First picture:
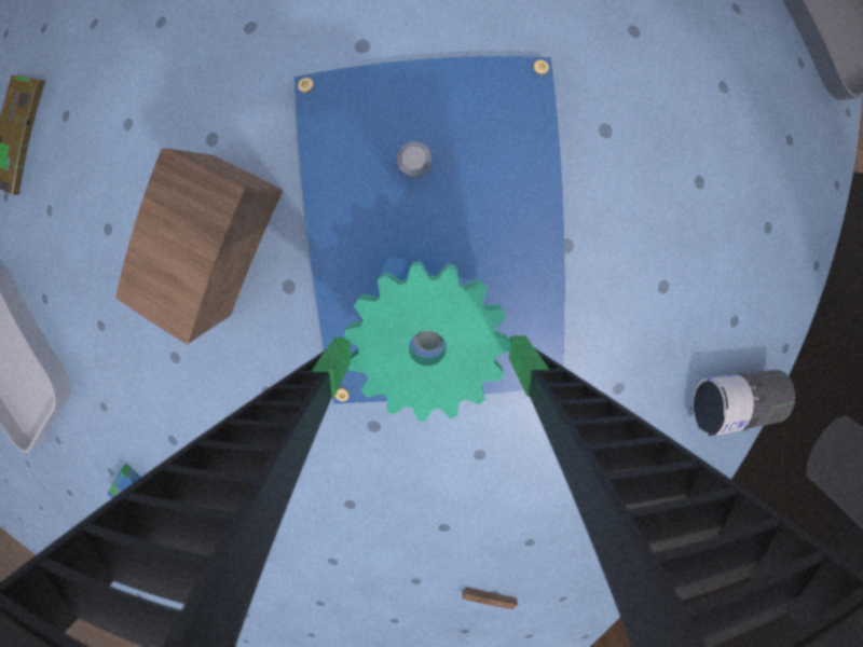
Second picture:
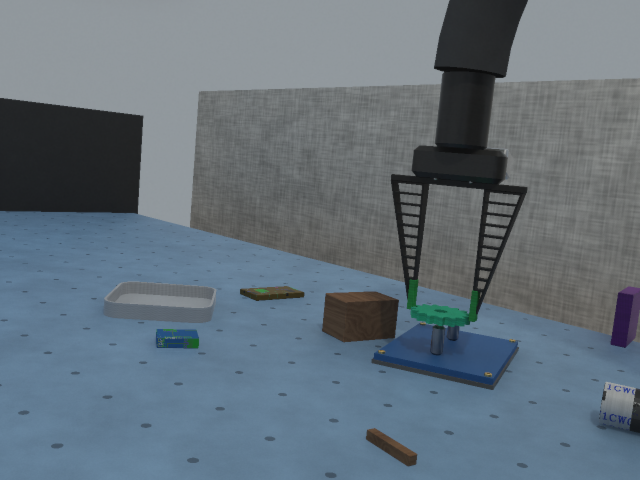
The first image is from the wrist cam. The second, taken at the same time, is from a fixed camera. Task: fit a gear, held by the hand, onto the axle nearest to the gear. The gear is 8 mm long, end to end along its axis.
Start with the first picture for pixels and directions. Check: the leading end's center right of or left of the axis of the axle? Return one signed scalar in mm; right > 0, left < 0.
-0.6
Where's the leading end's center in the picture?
(427, 341)
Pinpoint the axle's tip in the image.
(429, 339)
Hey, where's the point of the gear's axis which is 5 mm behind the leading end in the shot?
(427, 345)
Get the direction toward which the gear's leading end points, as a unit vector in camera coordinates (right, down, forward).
[-0.01, -0.29, 0.96]
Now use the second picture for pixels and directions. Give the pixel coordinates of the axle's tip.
(439, 325)
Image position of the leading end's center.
(440, 319)
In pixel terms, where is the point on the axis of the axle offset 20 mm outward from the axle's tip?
(441, 305)
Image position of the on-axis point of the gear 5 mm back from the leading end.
(440, 314)
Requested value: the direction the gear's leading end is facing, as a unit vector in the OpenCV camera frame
[-0.09, 0.99, 0.12]
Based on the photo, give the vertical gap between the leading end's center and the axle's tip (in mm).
6.2
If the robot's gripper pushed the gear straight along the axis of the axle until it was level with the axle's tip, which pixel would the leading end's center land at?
(439, 325)
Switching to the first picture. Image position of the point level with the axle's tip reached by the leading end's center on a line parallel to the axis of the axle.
(427, 335)
